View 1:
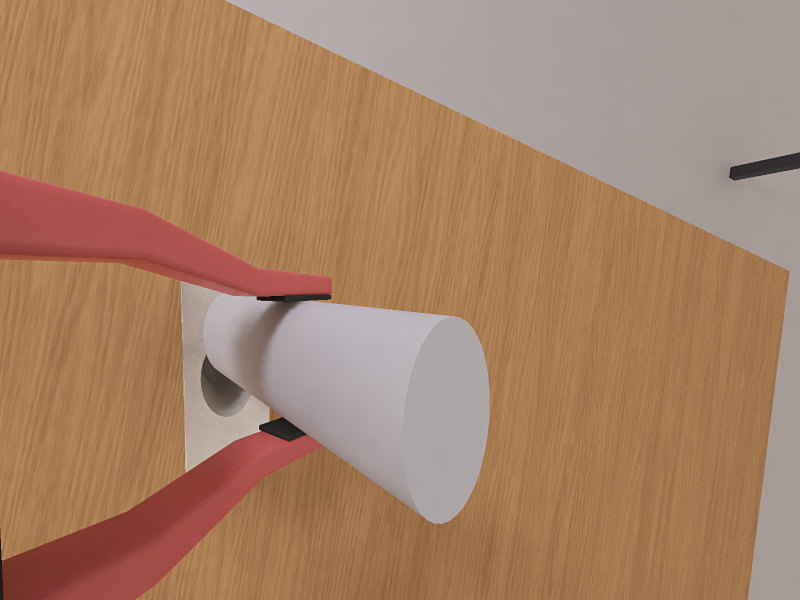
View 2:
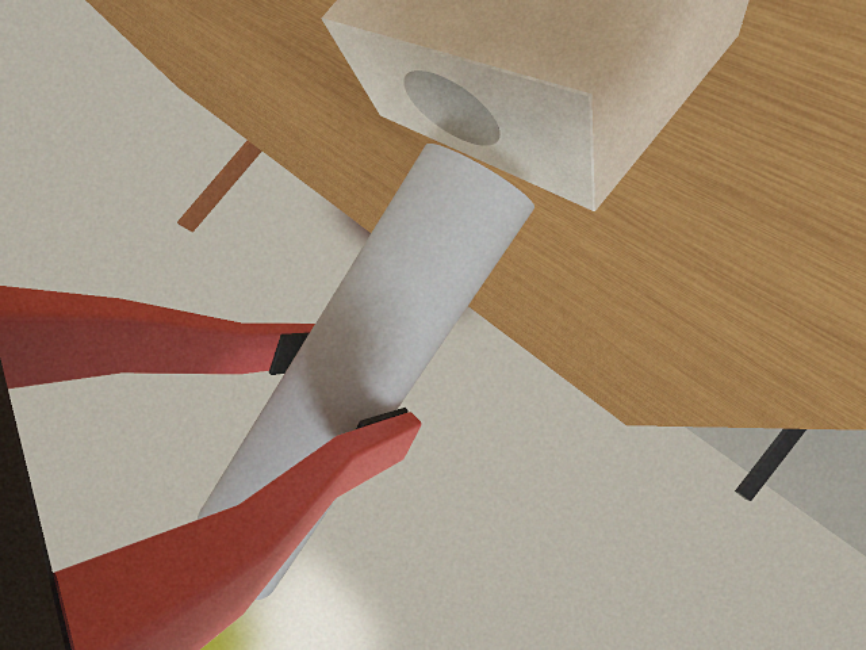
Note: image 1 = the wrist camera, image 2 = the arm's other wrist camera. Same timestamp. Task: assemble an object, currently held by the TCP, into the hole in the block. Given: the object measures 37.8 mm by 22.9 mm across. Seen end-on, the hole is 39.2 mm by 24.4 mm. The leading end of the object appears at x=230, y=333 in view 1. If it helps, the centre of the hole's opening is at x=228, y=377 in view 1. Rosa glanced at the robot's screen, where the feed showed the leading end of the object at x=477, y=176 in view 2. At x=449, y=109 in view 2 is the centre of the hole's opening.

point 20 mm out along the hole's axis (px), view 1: x=231, y=387
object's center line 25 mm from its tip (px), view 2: x=425, y=255
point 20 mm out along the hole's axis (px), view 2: x=406, y=160
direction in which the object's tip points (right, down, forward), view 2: [0.55, -0.82, -0.15]
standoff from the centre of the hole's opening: 14.8 mm
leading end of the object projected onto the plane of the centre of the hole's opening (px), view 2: x=511, y=134
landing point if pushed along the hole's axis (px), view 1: x=228, y=329
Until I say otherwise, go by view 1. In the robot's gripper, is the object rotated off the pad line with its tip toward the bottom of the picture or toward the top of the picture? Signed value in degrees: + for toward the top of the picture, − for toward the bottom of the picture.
+1
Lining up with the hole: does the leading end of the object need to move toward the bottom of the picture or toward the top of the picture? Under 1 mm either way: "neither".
down
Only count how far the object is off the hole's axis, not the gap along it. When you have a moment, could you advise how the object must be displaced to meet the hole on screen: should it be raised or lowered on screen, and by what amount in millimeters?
Lowered, 23.8 mm
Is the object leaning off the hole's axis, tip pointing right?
no
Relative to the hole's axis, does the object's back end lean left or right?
right
